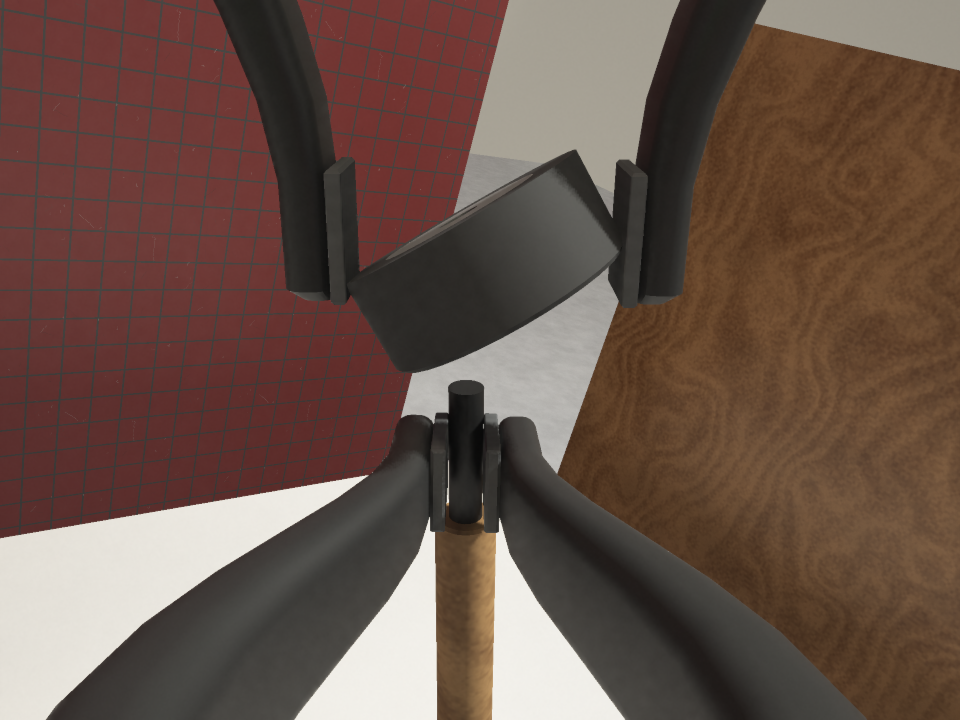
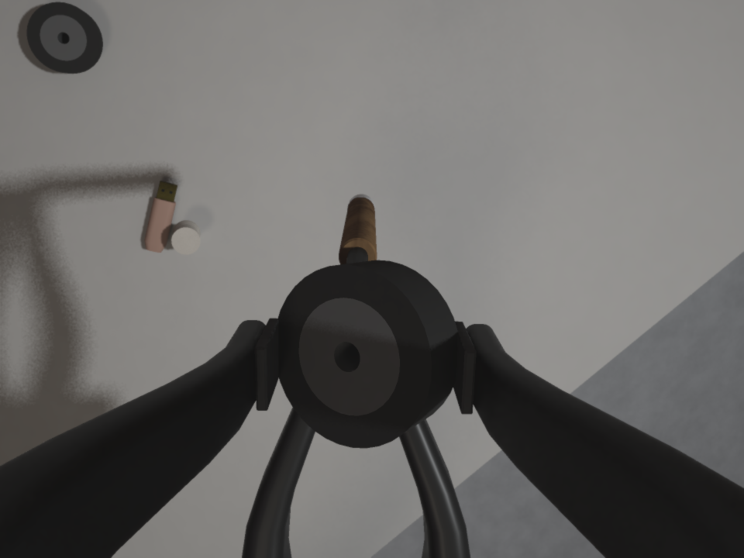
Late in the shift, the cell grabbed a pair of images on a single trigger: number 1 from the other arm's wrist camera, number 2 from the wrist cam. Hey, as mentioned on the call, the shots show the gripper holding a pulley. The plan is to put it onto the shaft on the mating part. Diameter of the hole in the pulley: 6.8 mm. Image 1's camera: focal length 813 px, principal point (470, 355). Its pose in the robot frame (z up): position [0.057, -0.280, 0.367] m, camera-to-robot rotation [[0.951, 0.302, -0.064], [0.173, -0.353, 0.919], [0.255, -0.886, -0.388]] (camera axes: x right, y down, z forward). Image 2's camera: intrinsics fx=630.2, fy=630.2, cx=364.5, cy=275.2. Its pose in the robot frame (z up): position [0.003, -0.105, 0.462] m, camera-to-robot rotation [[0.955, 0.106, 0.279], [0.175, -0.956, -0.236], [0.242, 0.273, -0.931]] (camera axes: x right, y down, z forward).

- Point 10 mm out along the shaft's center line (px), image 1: (466, 335)
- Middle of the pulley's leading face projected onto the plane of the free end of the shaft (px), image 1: (506, 413)

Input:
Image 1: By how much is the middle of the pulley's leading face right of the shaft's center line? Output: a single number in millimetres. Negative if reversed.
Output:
7

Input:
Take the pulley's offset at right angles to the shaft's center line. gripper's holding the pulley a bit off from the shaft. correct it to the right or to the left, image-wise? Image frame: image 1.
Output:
to the left

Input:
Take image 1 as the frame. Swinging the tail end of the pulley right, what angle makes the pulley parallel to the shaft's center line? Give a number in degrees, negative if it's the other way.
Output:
30

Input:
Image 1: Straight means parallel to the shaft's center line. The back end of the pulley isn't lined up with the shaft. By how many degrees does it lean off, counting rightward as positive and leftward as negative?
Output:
-30°

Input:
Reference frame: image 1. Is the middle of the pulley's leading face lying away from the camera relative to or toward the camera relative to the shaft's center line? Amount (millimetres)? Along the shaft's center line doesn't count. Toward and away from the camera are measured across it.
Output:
Toward, 10 mm

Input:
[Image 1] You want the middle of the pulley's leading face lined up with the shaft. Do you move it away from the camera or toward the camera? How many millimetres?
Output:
Away, 10 mm
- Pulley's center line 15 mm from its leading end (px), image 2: (349, 355)
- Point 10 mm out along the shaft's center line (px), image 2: (355, 292)
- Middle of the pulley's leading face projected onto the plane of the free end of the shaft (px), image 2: (381, 317)

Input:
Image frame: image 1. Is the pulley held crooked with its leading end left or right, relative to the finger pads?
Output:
Right
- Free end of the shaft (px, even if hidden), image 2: (355, 281)

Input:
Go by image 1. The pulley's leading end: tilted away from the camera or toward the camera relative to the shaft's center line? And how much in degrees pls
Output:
Toward, 9°

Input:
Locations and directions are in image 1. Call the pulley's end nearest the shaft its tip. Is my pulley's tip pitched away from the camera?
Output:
No.
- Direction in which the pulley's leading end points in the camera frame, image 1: [0.50, 0.85, 0.20]
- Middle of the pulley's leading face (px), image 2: (382, 343)
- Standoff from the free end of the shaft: 19 mm
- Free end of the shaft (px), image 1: (466, 387)
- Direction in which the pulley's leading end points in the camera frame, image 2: [0.51, -0.09, 0.86]
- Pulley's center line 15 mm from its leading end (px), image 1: (462, 224)
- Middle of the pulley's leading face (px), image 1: (509, 306)
